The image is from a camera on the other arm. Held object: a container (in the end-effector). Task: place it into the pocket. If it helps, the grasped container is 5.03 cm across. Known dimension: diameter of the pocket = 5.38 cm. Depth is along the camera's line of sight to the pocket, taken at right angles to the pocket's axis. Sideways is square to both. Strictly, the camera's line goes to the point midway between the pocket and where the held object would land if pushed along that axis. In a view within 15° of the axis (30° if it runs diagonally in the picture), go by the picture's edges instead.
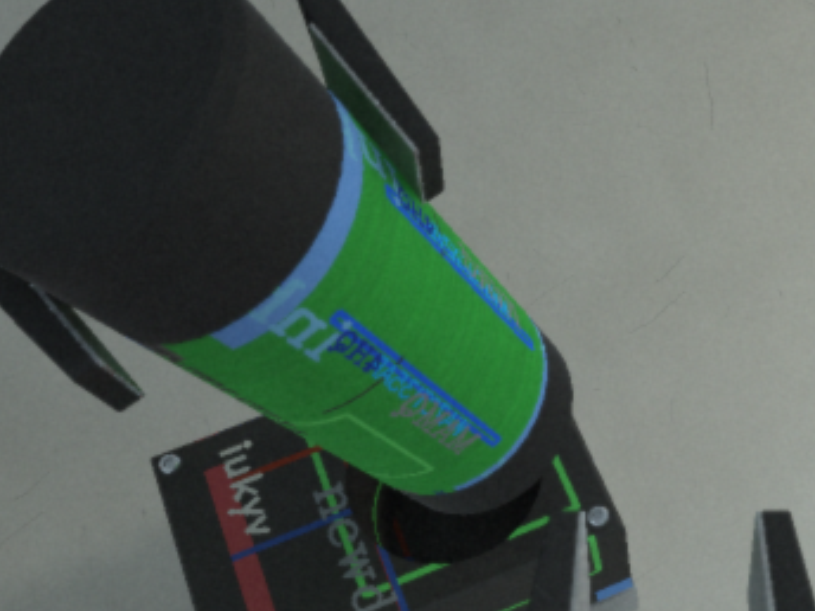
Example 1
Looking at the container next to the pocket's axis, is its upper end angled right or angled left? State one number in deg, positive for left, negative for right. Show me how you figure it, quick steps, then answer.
Bottom at x=481, y=418
50 mm back along its center line: x=353, y=315
If it were straight, that would be at x=431, y=295
The difference has a component of 78.8 px left
At about 5.27 px/mm, that's 78.8 / 5.27 = 15.0 mm
Its upper end leans asin(15.0 / 50) = 17° that way, so its bottom points right
Answer: 17
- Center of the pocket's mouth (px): x=444, y=470
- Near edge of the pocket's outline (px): x=483, y=553
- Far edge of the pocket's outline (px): x=407, y=393
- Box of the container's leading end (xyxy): [399, 332, 568, 508]
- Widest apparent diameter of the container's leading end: 190 px
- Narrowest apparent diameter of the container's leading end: 153 px
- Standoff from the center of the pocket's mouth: 27.6 mm
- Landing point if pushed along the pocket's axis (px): x=500, y=466
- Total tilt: 18°
